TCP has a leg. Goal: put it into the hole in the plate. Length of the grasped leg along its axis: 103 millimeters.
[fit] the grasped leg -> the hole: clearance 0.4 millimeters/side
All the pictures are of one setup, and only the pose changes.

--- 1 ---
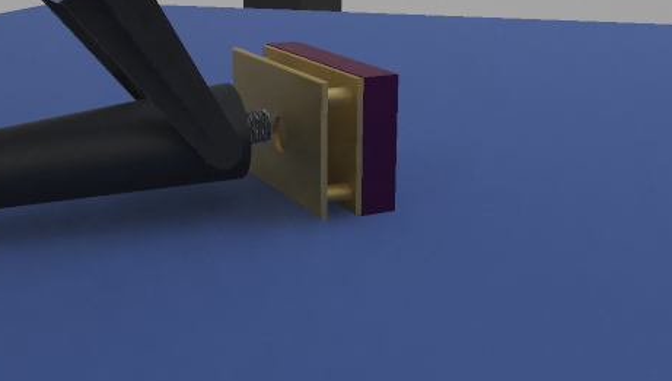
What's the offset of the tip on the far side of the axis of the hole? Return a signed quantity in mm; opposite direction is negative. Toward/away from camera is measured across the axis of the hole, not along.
2.1
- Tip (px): [266, 125]
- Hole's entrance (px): [279, 134]
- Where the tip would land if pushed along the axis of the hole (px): [275, 124]

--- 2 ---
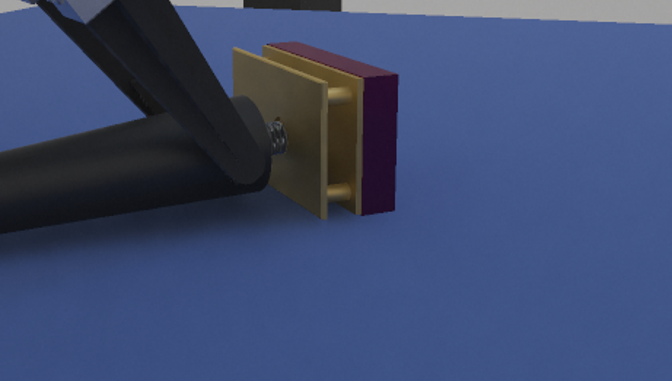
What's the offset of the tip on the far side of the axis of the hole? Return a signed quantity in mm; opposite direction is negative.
-2.1
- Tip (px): [281, 137]
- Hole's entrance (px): [279, 134]
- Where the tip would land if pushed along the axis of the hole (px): [282, 136]

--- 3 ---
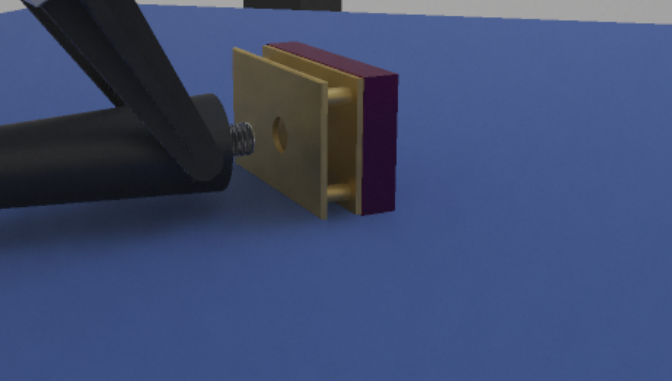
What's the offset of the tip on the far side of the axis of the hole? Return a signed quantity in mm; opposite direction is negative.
0.0
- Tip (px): [249, 138]
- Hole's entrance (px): [279, 134]
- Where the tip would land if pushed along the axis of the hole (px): [279, 134]

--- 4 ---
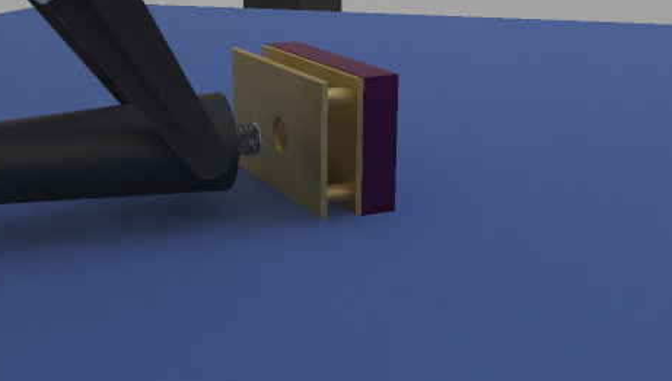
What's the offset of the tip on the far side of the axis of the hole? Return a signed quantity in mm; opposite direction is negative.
-1.8
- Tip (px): [256, 138]
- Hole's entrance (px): [279, 134]
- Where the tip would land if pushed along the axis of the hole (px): [282, 135]

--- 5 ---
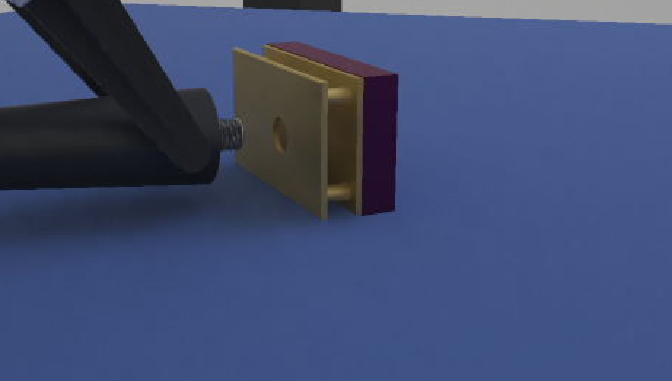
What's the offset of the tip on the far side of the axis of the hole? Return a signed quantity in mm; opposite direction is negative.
4.4
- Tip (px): [238, 133]
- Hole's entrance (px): [279, 134]
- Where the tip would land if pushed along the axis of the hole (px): [273, 130]

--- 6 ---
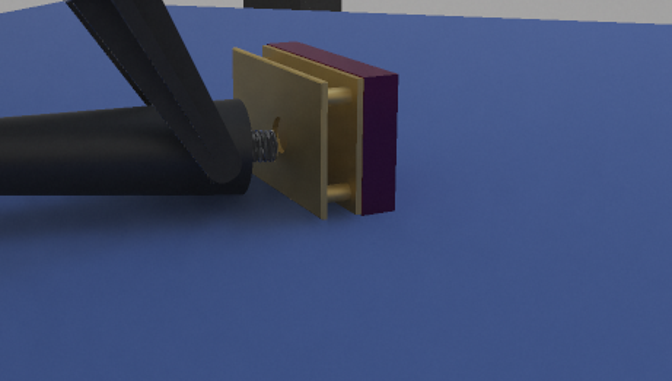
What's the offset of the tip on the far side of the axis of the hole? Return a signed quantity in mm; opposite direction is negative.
2.7
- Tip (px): [273, 145]
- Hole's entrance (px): [279, 134]
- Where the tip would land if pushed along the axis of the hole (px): [277, 145]

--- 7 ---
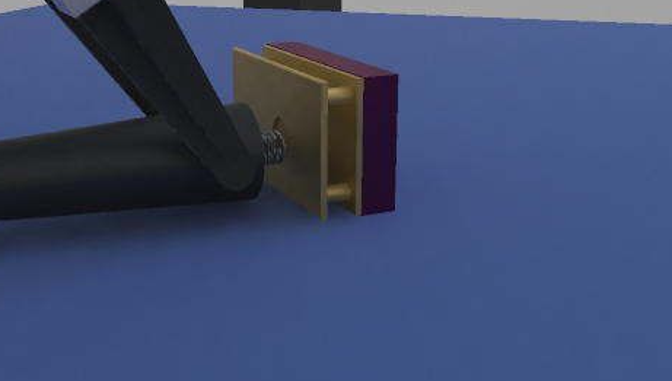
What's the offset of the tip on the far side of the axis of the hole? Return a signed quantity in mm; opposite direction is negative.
-2.9
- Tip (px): [279, 146]
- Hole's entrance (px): [279, 134]
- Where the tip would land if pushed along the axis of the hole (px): [284, 146]

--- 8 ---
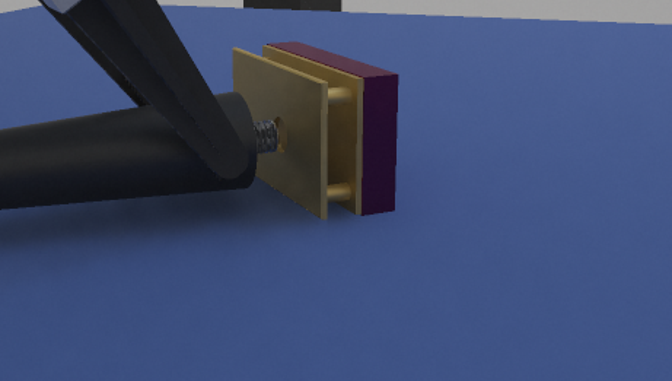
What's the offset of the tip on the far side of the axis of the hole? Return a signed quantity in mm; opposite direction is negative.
-0.1
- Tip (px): [273, 135]
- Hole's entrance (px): [279, 134]
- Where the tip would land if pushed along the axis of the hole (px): [280, 135]
